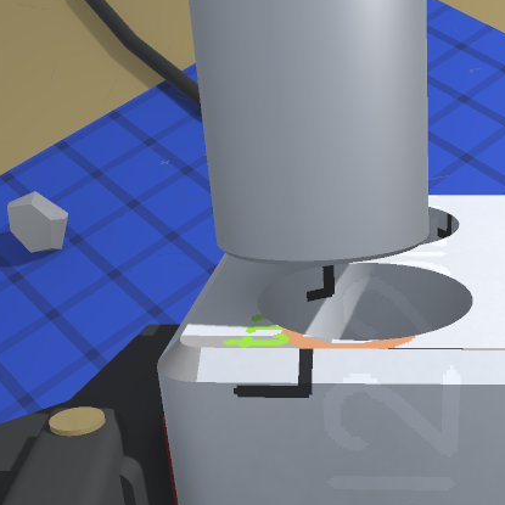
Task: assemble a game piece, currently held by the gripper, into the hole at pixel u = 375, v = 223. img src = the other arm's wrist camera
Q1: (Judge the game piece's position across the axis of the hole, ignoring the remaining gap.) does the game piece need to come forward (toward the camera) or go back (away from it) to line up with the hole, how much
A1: back, 23 mm
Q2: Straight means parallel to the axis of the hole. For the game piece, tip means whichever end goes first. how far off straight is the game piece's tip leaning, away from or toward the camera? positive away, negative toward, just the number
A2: -5.0°
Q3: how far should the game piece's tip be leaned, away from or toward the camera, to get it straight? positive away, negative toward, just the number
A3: +5.0°
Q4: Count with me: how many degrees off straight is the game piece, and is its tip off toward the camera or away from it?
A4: 5.0 degrees, toward the camera.
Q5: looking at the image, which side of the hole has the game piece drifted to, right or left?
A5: left
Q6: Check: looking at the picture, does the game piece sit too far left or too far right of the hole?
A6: Too far left
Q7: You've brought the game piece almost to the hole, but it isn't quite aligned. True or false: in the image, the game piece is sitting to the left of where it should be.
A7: True
